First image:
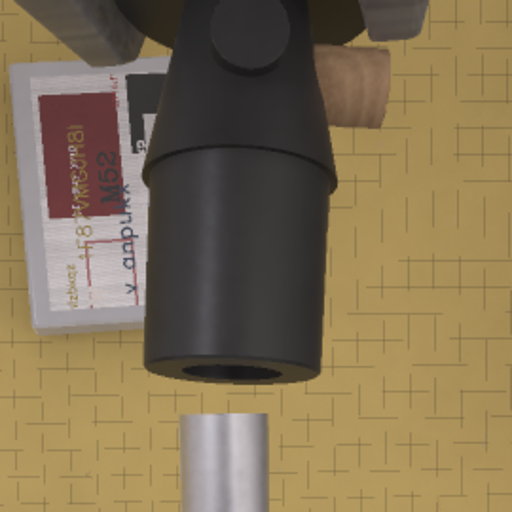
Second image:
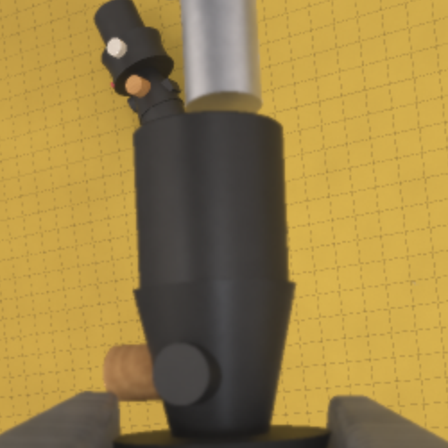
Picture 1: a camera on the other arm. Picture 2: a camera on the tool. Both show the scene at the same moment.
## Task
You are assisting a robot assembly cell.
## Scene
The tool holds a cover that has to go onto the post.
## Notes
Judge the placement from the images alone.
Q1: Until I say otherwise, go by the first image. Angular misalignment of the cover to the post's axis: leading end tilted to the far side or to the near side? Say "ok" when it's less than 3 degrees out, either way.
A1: Near side
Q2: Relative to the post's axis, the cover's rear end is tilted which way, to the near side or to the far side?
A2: Far side
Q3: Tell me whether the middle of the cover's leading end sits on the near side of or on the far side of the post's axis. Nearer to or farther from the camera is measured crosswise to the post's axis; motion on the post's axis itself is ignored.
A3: Near side
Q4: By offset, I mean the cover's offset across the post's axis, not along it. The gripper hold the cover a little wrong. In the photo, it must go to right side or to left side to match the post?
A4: Left side
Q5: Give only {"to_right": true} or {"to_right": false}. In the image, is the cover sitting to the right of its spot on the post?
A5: {"to_right": true}
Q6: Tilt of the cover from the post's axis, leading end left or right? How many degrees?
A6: Left, 3 degrees
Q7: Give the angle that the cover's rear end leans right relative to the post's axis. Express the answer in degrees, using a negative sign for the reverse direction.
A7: +3
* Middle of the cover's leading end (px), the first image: (231, 372)
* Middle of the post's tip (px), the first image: (223, 413)
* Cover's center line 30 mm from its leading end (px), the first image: (244, 61)
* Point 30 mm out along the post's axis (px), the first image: (219, 105)
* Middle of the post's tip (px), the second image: (223, 107)
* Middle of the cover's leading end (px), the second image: (207, 131)
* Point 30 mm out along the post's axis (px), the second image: (237, 351)
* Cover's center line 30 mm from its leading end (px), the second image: (218, 385)
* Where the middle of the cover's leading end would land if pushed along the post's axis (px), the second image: (205, 98)
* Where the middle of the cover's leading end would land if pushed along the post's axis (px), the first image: (232, 413)
